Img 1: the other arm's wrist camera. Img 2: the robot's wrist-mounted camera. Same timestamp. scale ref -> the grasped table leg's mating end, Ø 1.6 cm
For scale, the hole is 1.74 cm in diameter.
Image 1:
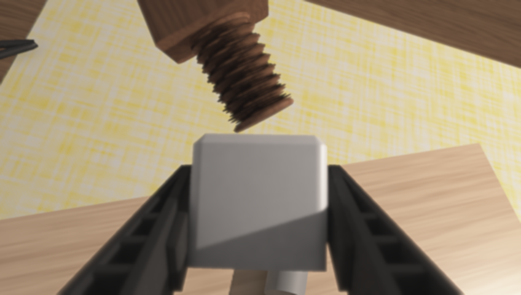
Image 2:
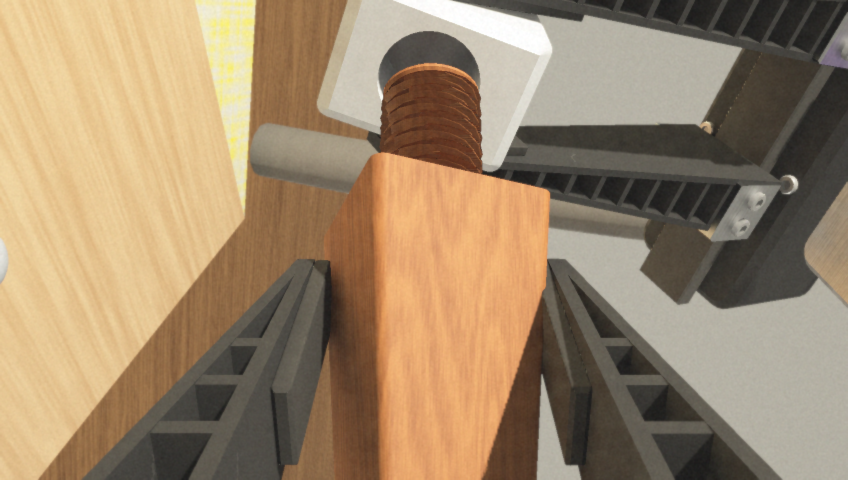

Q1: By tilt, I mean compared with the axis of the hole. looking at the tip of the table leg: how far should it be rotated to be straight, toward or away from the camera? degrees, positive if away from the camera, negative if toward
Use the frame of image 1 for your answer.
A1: -11°
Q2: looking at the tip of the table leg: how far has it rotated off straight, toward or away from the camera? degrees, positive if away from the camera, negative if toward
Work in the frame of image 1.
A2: +11°
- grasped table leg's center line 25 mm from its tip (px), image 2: (431, 230)
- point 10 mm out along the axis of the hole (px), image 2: (427, 102)
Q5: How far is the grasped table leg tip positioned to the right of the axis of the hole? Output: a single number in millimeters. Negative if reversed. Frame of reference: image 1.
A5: 1
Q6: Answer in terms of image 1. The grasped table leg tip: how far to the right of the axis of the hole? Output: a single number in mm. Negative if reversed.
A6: 1
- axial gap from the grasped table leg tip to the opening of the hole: 7 mm
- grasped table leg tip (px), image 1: (265, 118)
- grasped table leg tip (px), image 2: (431, 94)
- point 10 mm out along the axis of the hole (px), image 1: (263, 106)
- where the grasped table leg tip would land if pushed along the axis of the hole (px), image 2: (431, 80)
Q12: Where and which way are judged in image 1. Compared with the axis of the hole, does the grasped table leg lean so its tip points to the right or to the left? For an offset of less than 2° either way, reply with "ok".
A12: right
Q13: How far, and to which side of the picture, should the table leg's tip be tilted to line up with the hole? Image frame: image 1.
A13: 29° to the left
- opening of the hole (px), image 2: (428, 82)
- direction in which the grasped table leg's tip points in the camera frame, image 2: [0.00, -0.88, 0.48]
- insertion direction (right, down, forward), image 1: [-0.03, 0.98, -0.19]
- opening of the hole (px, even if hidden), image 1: (262, 149)
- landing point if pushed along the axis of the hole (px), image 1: (264, 149)
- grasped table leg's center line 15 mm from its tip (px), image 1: (234, 60)
